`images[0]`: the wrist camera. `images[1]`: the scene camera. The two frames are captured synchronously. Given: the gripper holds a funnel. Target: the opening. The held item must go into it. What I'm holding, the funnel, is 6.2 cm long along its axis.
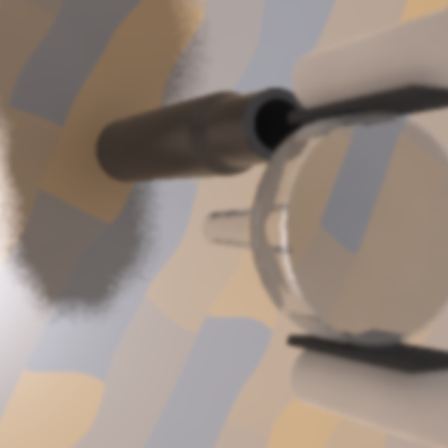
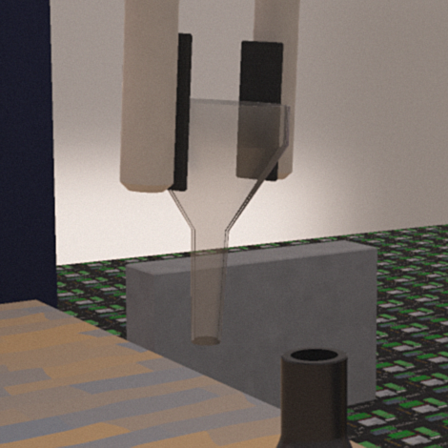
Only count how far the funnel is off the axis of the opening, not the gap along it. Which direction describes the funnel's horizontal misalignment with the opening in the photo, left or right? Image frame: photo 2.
Left
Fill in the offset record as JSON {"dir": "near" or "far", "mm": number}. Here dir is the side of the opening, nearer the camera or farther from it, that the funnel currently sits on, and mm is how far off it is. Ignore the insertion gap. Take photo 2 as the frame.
{"dir": "near", "mm": 10.3}
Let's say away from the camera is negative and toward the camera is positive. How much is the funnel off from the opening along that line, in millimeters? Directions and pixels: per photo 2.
+10.3 mm
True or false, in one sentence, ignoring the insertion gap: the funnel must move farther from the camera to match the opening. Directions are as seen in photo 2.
True, it must move farther from the camera.
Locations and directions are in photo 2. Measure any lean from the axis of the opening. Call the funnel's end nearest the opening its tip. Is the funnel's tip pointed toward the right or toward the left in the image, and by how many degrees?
Toward the left, 3°
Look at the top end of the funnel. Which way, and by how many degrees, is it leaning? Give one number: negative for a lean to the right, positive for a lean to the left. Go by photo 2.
-3°
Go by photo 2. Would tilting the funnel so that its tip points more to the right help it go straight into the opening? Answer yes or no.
yes
